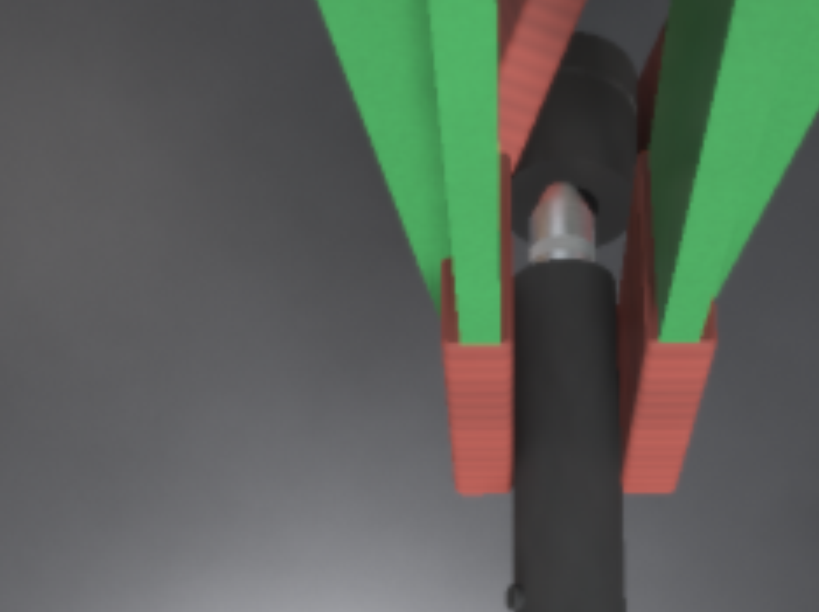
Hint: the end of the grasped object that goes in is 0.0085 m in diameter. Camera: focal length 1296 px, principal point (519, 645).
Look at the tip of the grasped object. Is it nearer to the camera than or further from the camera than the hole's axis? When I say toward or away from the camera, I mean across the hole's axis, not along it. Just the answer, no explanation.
nearer
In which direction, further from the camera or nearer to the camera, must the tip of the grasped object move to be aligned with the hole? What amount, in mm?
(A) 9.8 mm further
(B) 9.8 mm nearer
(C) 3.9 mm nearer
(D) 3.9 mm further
A
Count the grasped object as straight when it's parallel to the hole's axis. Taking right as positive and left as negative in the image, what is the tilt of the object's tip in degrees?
-2.7°
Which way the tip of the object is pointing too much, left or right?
It points too much to the left.
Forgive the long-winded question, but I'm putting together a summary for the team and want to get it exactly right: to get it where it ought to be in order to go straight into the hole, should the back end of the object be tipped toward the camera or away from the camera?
Toward
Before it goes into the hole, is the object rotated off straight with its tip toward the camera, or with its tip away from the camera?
It's rotated with its tip toward the camera.
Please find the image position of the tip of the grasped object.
(561, 191)
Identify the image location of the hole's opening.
(568, 207)
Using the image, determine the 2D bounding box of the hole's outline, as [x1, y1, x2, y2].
[537, 185, 599, 227]
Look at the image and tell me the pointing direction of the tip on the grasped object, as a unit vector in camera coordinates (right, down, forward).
[-0.01, -0.97, 0.23]
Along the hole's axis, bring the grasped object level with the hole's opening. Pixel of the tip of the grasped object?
(562, 157)
